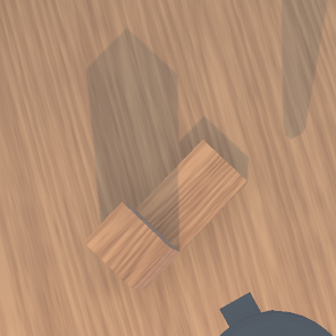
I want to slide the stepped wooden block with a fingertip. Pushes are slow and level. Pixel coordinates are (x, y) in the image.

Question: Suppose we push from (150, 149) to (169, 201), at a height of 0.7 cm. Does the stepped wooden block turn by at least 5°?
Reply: Yes.
